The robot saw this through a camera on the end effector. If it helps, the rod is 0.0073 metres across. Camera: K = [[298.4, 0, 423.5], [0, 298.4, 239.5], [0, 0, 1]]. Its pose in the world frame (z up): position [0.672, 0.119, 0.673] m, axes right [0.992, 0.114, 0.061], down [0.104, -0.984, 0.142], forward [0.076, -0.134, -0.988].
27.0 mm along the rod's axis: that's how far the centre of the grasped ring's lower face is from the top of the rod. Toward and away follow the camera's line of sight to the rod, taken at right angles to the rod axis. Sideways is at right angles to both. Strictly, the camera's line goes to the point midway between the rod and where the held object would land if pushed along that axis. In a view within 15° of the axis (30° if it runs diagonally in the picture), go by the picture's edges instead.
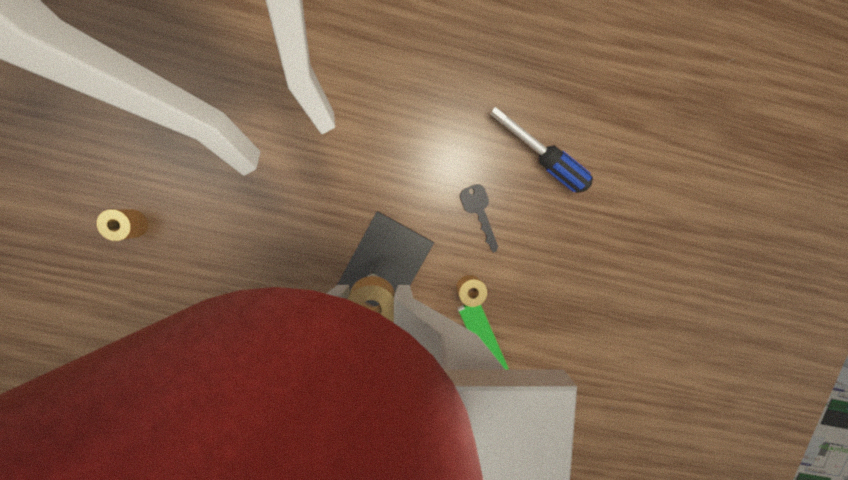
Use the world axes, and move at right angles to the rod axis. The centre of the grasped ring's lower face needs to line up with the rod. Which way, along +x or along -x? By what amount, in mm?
3 mm -x

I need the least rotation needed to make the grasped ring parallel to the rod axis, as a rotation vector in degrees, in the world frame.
[0, -4, 0]

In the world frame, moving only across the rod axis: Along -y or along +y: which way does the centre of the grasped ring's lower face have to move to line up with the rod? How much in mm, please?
0 mm

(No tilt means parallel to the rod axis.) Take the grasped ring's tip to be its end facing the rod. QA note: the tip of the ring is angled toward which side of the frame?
Left

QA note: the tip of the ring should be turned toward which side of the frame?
Right

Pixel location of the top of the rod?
(372, 280)

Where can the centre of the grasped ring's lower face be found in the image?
(372, 298)

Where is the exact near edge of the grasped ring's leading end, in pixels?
(380, 277)

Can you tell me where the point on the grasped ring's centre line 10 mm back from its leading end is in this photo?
(371, 306)

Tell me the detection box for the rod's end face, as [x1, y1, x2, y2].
[365, 274, 379, 287]

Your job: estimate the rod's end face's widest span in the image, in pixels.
14

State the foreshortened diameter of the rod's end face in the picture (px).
13

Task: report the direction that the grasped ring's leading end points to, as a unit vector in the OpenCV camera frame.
[-0.13, -0.14, 0.98]

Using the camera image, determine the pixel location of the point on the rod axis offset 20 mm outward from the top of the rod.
(368, 292)

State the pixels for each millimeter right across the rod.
1.9

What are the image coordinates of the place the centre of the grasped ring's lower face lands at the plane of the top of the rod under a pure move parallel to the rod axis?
(378, 280)

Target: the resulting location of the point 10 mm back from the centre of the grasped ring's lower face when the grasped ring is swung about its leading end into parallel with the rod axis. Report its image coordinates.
(369, 306)
